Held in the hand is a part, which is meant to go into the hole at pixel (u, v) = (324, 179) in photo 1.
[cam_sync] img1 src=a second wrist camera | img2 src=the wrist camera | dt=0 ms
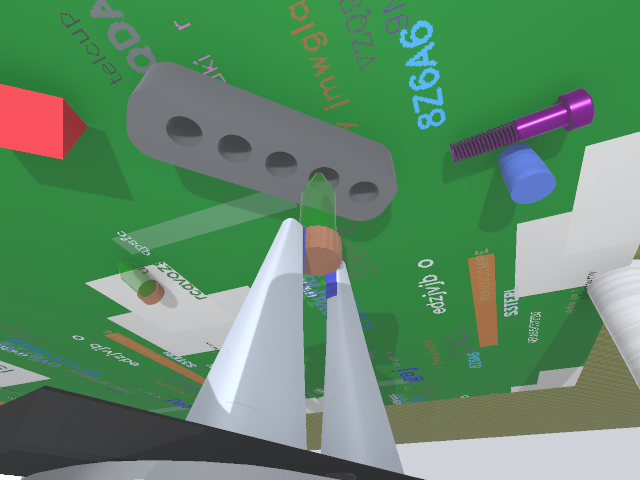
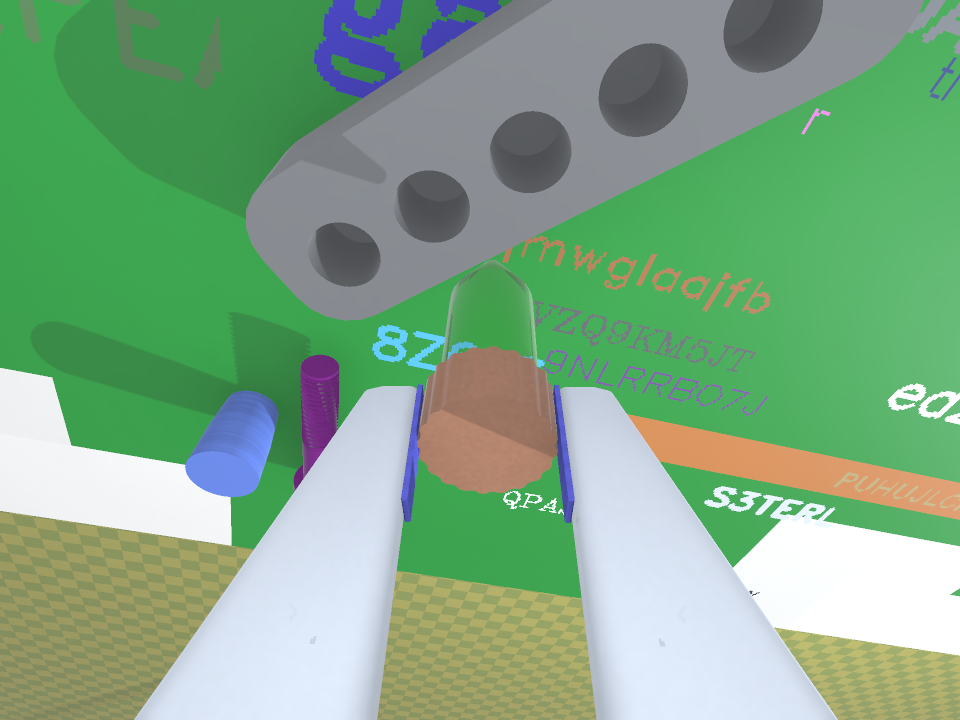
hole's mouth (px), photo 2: (431, 208)
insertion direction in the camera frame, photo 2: [0.01, -0.64, 0.77]
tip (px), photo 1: (319, 175)
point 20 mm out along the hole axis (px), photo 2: (421, 263)
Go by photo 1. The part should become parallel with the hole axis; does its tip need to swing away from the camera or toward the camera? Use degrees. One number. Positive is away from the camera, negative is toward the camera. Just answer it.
1.4
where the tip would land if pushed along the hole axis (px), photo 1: (319, 157)
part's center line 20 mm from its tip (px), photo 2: (490, 336)
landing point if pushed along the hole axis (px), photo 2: (492, 236)
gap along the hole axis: 11.8 mm
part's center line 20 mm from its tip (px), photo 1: (318, 212)
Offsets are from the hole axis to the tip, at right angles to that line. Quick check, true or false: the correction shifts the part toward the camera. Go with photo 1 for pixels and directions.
False
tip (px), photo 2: (492, 268)
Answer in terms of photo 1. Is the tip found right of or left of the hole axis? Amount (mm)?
2.2 mm left
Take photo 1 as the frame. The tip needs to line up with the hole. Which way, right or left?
right
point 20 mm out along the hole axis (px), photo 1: (324, 211)
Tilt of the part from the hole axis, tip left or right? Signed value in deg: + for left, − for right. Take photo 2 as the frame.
-0.9
